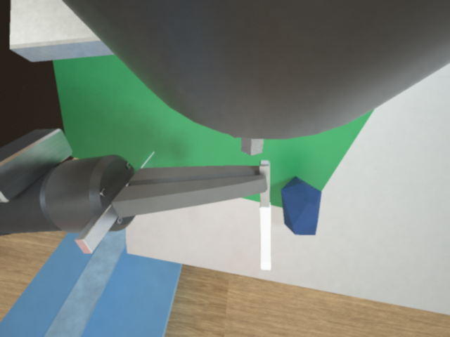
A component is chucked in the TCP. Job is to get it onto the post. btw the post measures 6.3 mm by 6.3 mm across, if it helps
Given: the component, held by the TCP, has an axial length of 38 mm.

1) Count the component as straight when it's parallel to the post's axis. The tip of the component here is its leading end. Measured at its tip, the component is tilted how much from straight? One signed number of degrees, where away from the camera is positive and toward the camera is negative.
+7°

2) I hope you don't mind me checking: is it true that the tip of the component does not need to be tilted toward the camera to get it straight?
No

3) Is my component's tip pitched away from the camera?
Yes.

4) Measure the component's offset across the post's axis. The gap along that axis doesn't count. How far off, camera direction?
4.9 mm too far from the camera.

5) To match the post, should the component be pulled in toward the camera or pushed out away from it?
Pulled in

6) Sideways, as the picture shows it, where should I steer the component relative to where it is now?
Further right
